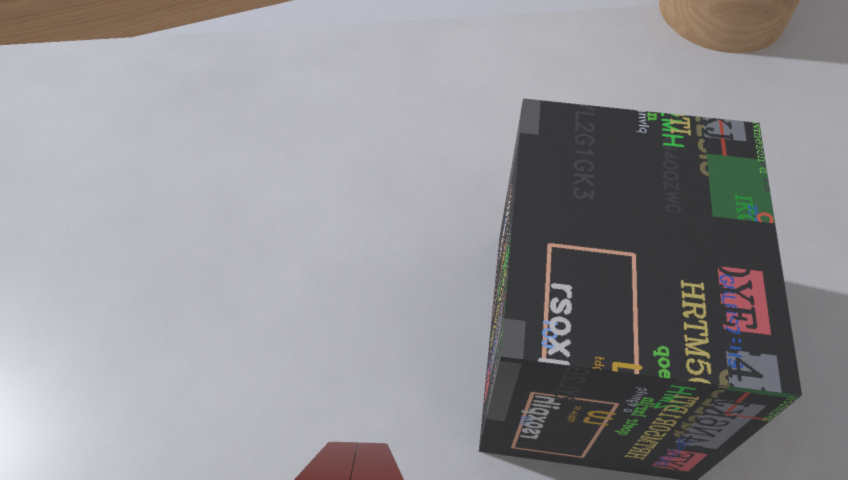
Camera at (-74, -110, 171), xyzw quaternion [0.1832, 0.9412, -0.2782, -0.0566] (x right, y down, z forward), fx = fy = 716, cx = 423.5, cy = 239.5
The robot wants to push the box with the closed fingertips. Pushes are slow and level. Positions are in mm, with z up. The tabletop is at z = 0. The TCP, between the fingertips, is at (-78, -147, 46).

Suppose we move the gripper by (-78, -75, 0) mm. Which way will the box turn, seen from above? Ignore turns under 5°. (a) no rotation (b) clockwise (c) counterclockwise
b

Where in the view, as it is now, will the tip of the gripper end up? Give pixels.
(554, 61)

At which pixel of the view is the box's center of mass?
(611, 295)

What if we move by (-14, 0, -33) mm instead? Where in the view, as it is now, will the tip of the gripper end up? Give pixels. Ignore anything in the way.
(430, 479)
